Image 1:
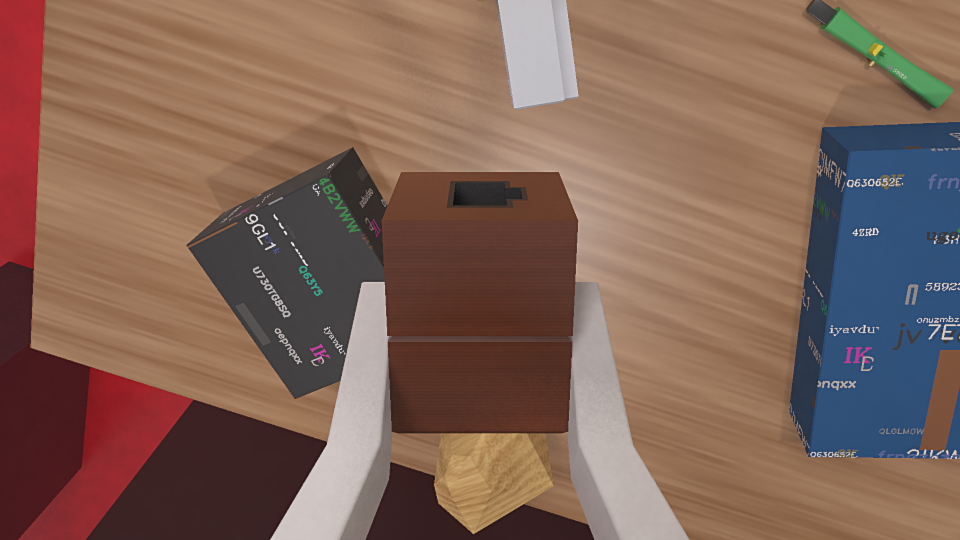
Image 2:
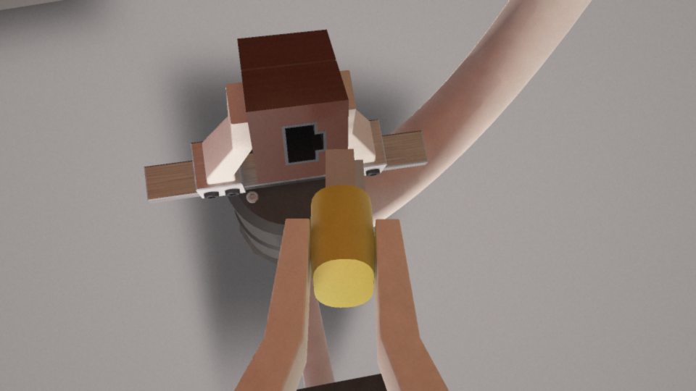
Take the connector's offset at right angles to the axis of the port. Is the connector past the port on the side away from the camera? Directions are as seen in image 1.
Yes

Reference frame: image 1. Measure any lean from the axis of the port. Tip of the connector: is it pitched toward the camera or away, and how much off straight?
Toward, 6°

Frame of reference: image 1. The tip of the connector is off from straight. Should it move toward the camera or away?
away

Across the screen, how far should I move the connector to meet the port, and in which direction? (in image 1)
7.7 mm to the left

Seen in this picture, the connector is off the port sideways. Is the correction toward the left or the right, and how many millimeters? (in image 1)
Toward the left, 7.7 mm

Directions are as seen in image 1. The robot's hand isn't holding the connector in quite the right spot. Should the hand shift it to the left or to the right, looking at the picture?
It should shift it to the left.

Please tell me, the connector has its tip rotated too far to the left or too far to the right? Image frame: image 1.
Too far to the right.

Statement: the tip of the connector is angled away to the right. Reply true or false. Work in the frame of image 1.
true
